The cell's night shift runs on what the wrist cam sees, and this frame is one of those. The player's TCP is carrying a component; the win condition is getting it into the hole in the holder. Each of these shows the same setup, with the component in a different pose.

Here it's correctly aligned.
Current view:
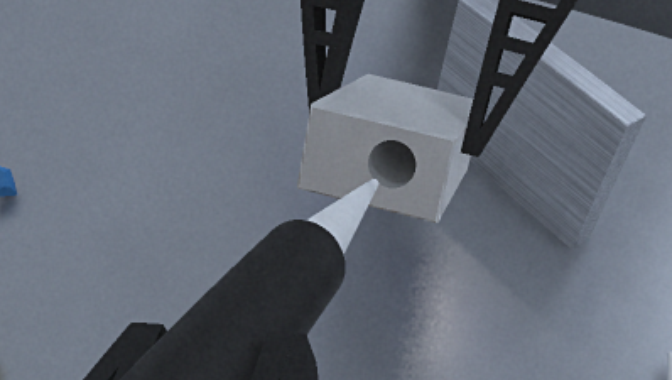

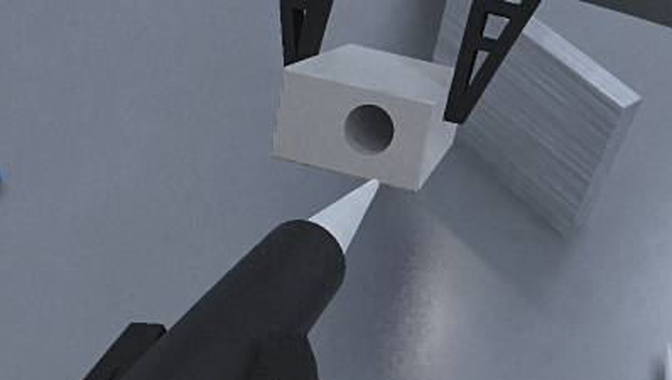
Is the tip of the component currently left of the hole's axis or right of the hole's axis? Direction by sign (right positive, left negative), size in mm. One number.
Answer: 2.7

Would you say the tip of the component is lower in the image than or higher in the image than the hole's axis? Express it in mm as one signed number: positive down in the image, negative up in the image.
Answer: 9.6

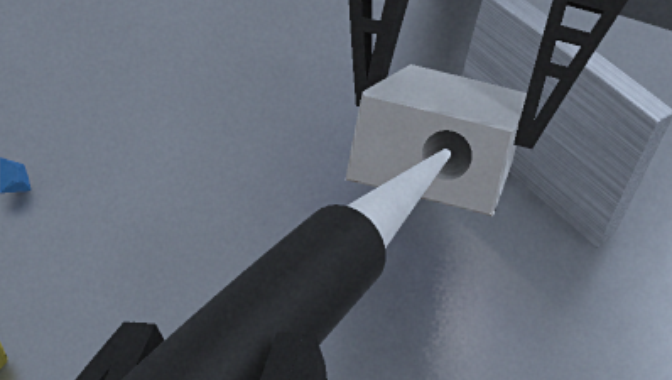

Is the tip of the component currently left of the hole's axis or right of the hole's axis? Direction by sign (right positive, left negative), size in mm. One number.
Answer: 2.4

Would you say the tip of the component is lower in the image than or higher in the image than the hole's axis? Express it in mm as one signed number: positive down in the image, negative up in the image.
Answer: -3.6

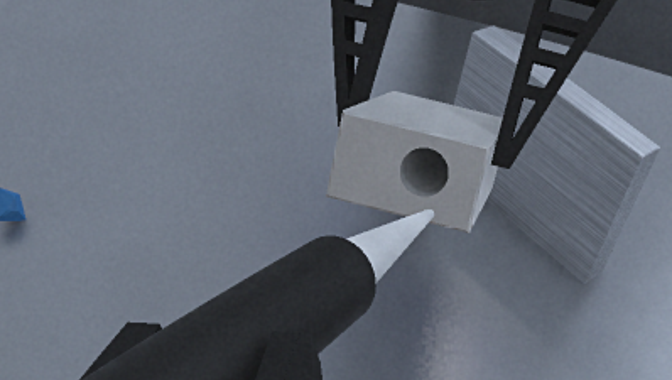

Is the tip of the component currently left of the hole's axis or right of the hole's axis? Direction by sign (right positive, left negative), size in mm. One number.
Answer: 3.9

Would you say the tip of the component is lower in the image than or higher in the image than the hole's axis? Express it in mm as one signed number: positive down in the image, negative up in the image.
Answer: 5.7
